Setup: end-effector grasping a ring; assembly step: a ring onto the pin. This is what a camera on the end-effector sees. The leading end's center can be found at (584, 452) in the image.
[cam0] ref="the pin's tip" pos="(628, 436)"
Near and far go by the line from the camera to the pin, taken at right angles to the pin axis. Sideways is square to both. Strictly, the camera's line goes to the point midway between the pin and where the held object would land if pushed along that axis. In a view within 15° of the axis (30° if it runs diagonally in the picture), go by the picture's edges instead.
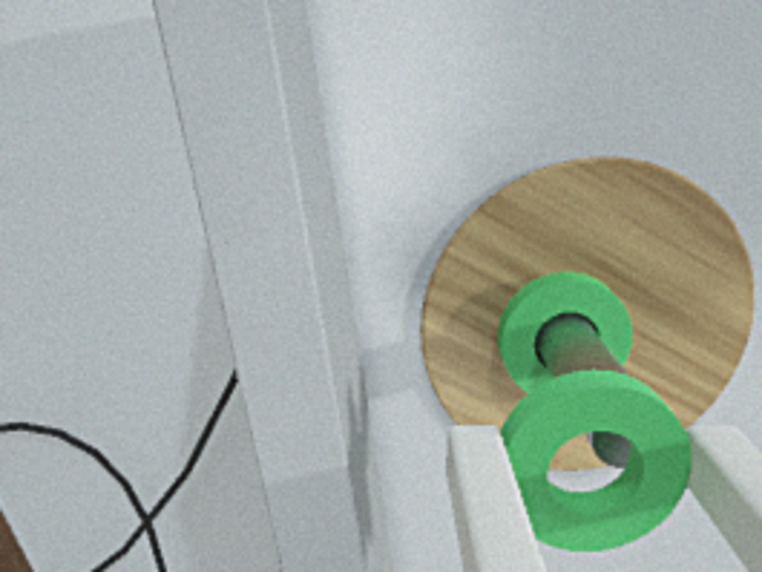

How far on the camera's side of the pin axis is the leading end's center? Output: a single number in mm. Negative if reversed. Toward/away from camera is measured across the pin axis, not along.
+7.2

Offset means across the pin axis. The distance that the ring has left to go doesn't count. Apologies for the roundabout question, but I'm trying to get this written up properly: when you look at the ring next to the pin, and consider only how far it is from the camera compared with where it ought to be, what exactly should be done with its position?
Move it farther from the camera

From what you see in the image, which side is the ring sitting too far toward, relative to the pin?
The left

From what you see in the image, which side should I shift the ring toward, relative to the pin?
The right

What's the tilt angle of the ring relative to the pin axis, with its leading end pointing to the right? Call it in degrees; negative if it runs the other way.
0

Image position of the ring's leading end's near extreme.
(542, 383)

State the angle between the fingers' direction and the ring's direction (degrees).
1

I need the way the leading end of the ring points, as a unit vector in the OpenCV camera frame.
[0.00, -0.39, 0.92]

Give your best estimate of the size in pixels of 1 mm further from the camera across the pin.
4.1

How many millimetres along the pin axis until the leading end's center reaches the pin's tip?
8.8 mm

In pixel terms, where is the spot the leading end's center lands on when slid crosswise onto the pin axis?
(642, 457)

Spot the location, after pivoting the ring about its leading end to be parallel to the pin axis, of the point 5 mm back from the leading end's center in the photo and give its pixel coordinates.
(591, 465)

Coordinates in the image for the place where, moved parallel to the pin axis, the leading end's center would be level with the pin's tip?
(573, 431)
